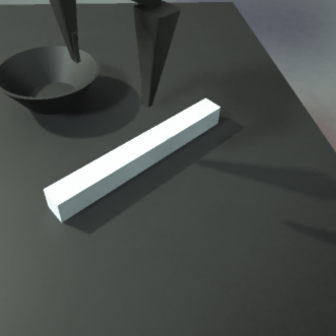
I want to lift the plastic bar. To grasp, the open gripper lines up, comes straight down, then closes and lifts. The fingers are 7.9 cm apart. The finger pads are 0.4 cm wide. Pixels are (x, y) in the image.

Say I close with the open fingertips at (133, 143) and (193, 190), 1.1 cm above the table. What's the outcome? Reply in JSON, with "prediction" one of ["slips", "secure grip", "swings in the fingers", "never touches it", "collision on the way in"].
{"prediction": "secure grip"}
